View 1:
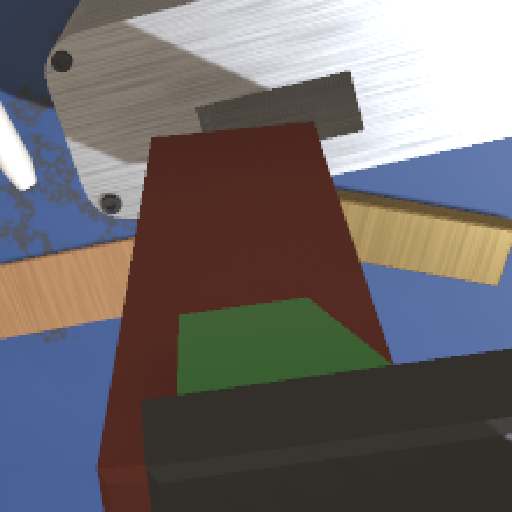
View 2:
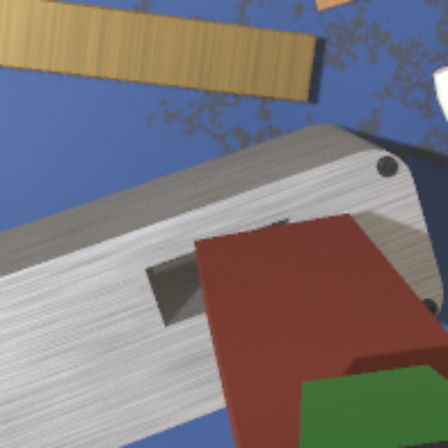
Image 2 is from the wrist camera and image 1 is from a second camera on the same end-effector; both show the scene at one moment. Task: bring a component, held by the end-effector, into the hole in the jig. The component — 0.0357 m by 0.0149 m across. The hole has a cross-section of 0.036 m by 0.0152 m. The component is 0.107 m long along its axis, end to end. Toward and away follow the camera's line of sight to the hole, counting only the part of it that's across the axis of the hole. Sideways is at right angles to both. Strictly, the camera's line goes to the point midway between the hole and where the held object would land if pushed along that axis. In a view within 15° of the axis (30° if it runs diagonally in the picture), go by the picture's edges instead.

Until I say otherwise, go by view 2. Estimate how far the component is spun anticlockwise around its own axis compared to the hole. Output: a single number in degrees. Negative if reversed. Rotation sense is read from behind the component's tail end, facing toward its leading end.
-9
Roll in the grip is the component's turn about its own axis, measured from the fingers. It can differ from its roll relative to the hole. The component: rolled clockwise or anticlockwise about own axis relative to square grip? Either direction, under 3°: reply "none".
none
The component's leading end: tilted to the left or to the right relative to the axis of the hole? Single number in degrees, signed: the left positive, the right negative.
-3
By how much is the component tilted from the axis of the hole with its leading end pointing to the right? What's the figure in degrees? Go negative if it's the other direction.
3
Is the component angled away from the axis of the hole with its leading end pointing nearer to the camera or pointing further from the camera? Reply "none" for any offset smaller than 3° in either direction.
none
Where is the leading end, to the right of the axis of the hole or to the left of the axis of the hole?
right
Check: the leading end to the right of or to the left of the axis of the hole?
right
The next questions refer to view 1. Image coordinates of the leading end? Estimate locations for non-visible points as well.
(235, 158)
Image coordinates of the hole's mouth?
(279, 118)
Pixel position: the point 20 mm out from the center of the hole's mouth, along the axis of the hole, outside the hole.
(283, 156)
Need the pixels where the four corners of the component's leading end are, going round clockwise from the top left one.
(157, 139), (307, 124), (312, 177), (164, 191)
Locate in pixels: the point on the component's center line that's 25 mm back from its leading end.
(238, 206)
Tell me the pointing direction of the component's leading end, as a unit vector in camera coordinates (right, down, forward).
[0.07, -0.28, 0.96]
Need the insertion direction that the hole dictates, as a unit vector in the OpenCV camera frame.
[0.10, -0.34, 0.93]
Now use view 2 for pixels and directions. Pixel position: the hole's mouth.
(227, 272)
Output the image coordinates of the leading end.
(275, 255)
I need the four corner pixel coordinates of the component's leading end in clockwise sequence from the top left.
(199, 242), (343, 217), (349, 268), (207, 294)
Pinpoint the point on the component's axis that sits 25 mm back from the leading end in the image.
(295, 297)
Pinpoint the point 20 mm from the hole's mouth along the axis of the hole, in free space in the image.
(239, 299)
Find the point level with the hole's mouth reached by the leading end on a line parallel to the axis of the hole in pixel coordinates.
(268, 245)
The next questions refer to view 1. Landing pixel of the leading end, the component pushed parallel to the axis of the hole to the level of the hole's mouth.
(235, 141)
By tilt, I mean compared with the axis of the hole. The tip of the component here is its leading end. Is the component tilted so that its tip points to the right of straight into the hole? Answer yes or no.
no
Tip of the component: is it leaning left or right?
Left.
